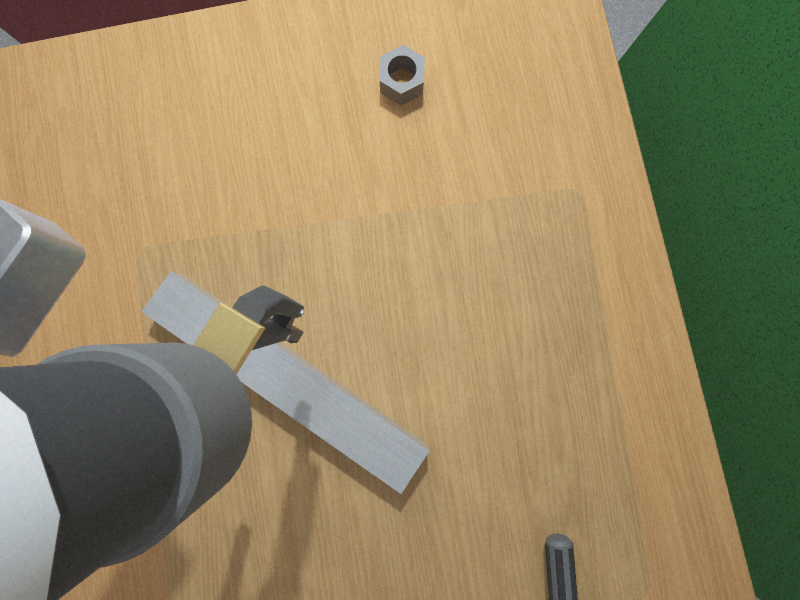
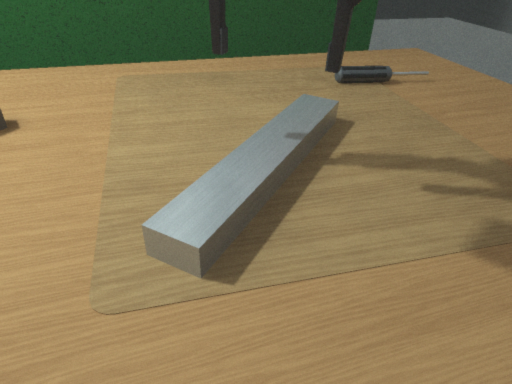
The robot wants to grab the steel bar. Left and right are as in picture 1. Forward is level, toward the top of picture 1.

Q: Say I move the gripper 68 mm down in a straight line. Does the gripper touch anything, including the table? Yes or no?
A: No
